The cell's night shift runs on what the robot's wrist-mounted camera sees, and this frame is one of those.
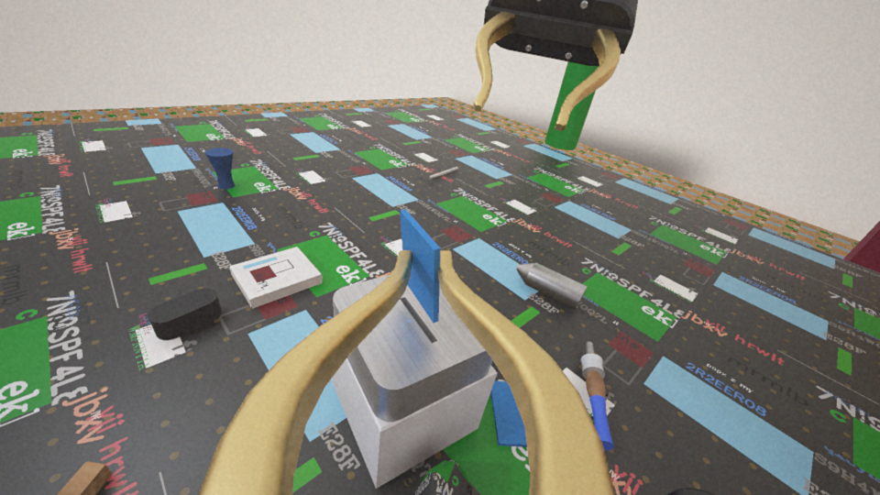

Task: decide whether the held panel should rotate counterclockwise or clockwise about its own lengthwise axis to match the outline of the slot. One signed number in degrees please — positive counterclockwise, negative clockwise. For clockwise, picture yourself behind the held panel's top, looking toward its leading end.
3

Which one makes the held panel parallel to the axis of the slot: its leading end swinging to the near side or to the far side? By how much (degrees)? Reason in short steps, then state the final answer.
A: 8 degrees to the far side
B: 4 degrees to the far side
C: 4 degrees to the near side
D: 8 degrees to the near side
Leading end at (420, 299)
30 mm back along its center line: (419, 249)
If it were straight, that would be at (427, 247)
The difference has a component of 2.8 px to the near side
At about 1.31 px/mm, that's 2.8 / 1.31 = 2.1 mm
Its top leans asin(2.1 / 30) = 4° that way, so its leading end points to the far side
So: C

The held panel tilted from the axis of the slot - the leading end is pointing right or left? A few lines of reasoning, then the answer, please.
Leading end at (420, 299)
30 mm back along its center line: (419, 249)
If it were straight, that would be at (427, 247)
The difference has a component of 7.8 px left
At about 2.37 px/mm, that's 7.8 / 2.37 = 3.3 mm
Its top leans asin(3.3 / 30) = 6° that way, so its leading end points right
So: Right

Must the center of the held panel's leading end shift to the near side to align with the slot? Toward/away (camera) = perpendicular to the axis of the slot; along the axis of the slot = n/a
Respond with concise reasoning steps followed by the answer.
Leading end at (420, 299), slot at (417, 318)
Gap along the axis ≈ 9.4 mm
Pushed straight in, it lands at (418, 314)
Its miss has a component of 4.5 px to the far side
Scale that way ≈ 1.48 px/mm
Offset = 4.5 / 1.48 = 3.0 mm
So: Yes

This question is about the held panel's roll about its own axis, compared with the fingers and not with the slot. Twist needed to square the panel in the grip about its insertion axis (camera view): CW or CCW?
CW

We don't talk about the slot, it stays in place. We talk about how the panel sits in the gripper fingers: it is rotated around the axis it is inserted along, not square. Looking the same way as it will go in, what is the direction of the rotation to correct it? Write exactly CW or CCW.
CW

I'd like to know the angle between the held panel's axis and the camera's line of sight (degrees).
44 degrees

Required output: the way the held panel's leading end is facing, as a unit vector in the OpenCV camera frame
[-0.02, 0.79, 0.61]
